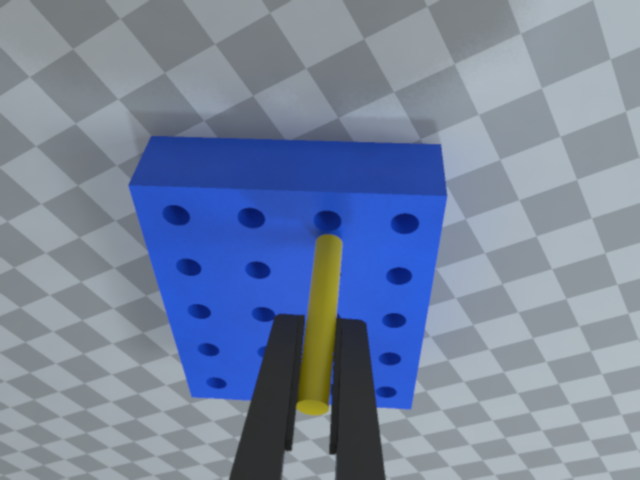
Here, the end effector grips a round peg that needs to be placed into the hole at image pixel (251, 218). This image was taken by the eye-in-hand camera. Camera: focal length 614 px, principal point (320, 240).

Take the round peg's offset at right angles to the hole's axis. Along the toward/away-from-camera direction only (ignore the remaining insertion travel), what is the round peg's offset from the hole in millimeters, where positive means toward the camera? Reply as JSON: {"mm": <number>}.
{"mm": -2.9}

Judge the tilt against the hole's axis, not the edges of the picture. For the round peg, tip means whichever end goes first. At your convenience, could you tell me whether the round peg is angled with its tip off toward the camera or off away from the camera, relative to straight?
Toward

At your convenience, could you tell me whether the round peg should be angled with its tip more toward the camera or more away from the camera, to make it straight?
Away

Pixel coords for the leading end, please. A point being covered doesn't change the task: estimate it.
(329, 243)

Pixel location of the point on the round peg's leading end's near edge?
(331, 234)

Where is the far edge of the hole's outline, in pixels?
(250, 228)

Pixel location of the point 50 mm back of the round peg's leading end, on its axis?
(312, 407)

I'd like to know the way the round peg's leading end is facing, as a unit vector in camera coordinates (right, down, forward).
[0.09, -0.74, 0.66]

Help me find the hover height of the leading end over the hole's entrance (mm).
2.3 mm

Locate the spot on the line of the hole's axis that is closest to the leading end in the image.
(250, 223)

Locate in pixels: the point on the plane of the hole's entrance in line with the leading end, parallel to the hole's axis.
(329, 237)
